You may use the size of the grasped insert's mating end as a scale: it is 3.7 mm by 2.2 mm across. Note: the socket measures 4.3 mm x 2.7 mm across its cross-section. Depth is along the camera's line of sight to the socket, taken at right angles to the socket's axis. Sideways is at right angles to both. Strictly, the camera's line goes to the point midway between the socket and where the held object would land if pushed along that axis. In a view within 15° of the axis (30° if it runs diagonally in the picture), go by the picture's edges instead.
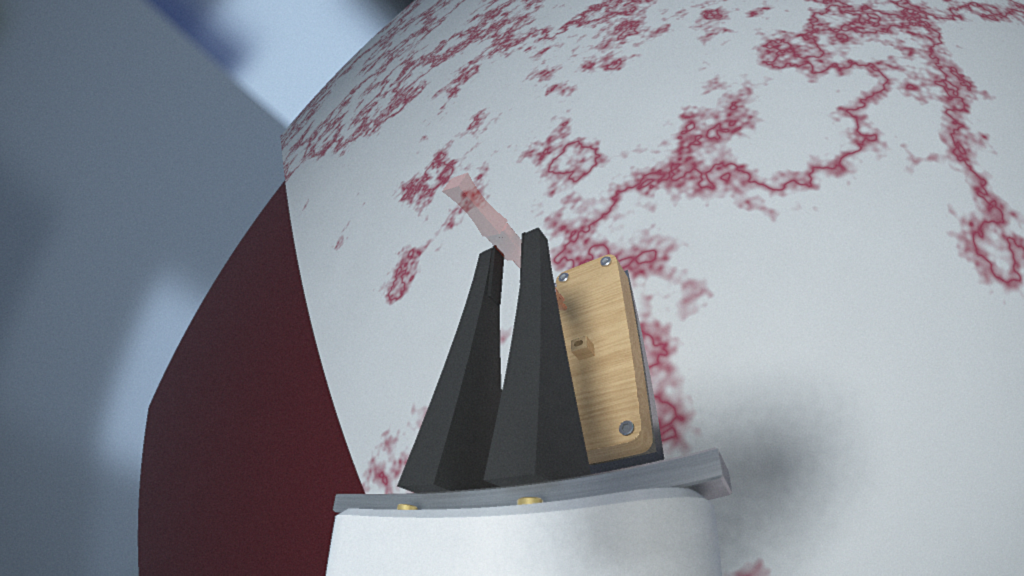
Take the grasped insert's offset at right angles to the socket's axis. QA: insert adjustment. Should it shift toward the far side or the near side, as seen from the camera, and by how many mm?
Near side, 7.9 mm
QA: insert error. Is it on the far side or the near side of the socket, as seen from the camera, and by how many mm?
Far side, 7.9 mm
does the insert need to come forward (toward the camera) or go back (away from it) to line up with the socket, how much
forward, 7.9 mm
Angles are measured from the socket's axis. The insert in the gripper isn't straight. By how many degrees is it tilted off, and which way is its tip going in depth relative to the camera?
3°, tip toward the camera
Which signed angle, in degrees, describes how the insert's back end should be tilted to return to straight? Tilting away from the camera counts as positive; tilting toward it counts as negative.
-3°
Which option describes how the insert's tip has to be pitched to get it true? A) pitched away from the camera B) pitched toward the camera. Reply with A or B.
A
